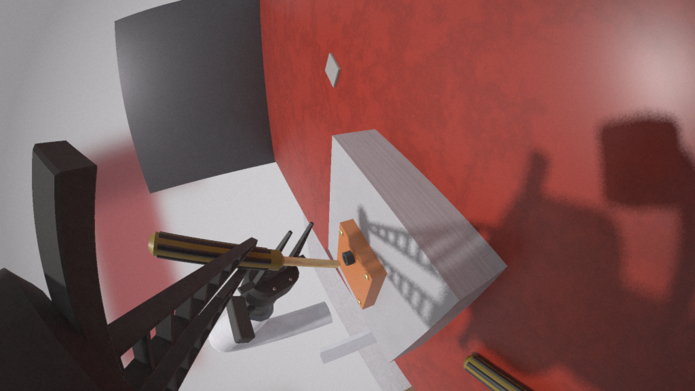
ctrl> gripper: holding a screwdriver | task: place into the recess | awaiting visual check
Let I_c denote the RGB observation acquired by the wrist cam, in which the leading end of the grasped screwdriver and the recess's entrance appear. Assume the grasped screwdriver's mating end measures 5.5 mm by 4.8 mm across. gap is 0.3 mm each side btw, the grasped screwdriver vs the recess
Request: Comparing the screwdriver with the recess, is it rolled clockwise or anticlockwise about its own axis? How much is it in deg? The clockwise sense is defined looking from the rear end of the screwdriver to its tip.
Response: Unclear from this view: somewhere between 31 degrees clockwise and 28 degrees anticlockwise. I'd look again from closer, or from another side.

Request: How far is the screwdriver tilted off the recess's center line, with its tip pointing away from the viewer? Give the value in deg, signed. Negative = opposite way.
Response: +26

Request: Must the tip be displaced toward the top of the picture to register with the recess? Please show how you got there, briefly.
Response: Tip at (337, 264), recess at (344, 259)
Gap along the axis ≈ 8.7 mm
Pushed straight in, it lands at (348, 260)
Its miss has a component of 2.2 px toward the bottom of the picture
Scale that way ≈ 1.39 px/mm
Offset = 2.2 / 1.39 = 1.6 mm
Answer: yes

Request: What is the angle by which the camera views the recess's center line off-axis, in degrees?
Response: 74 degrees

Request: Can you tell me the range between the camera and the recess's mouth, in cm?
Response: 18.7 cm

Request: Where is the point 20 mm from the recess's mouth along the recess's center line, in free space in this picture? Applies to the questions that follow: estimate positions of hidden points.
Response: (319, 267)

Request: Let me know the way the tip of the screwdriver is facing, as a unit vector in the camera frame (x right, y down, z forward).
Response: [0.76, 0.20, 0.62]
